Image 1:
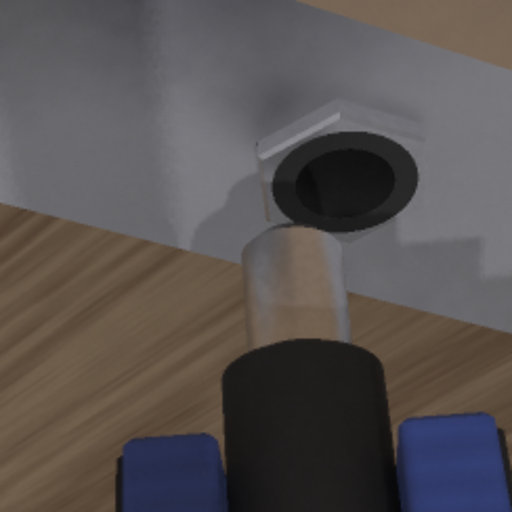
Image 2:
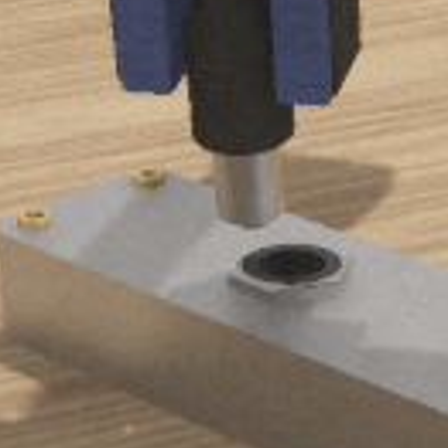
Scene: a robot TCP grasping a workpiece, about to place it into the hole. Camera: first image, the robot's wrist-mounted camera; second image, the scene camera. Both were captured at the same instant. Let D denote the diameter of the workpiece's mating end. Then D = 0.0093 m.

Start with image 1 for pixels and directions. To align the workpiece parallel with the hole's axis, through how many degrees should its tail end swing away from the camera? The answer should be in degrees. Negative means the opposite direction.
-9

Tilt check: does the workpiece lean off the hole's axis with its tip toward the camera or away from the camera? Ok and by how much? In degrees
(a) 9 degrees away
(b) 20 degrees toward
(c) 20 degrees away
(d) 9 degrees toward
d

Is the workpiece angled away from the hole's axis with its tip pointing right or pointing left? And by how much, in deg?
1 degree right

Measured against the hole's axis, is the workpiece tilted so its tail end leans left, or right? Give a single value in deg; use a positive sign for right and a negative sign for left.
-1
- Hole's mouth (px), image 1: (345, 183)
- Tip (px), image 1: (290, 241)
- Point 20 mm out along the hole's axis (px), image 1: (369, 352)
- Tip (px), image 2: (250, 217)
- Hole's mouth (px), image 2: (291, 263)
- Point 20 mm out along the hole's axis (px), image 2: (289, 130)
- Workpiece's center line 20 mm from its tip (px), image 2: (240, 91)
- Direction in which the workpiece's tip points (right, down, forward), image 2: [0.04, 0.87, 0.50]
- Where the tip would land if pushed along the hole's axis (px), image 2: (251, 260)
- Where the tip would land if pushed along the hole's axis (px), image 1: (285, 190)
